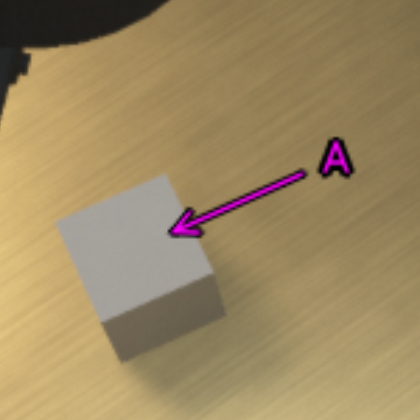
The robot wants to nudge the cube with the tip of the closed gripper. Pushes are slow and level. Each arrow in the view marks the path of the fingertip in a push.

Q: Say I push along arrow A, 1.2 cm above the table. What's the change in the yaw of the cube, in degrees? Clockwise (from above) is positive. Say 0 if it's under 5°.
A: -12

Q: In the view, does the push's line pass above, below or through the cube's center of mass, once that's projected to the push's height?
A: Above it

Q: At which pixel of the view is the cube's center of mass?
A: (142, 270)

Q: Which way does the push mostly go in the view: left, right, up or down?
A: left

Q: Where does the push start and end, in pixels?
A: From (302, 174) to (174, 231)
